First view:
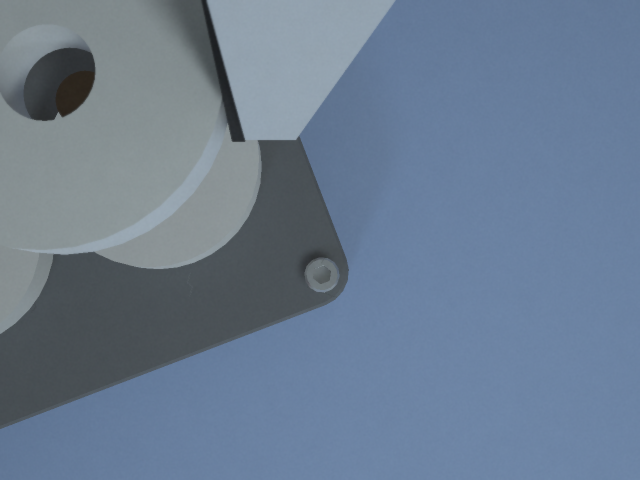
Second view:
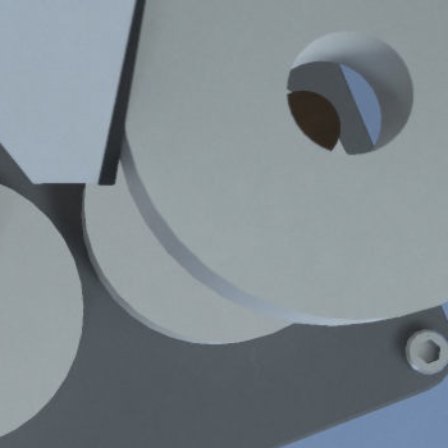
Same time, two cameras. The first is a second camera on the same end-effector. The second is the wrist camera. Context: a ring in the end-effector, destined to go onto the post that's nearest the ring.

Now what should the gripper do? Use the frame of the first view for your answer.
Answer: It's lined up and straight, so guide it straight on.
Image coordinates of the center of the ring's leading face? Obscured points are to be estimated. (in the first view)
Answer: (68, 91)
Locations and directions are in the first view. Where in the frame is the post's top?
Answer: (84, 98)
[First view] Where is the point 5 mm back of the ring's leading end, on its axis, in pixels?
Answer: (53, 78)
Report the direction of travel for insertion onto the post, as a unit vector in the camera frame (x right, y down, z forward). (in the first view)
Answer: [0.00, 0.09, 1.00]
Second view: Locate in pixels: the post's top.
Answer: (303, 126)
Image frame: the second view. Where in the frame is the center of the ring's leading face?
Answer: (323, 117)
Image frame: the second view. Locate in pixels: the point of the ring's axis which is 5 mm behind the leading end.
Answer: (341, 100)
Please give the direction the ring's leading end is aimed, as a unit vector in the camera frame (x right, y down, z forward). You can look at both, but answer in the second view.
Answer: [0.00, 0.09, 1.00]
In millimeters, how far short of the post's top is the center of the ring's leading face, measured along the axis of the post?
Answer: 5.8 mm
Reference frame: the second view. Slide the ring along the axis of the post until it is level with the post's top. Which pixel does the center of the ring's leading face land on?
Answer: (304, 134)
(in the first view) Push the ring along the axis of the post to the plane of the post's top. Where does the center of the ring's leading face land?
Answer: (84, 105)
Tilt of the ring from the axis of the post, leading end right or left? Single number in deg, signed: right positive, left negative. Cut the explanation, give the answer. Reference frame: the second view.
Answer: 0.2
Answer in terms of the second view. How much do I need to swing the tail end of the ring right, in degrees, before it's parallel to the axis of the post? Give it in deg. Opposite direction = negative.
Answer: 0.2
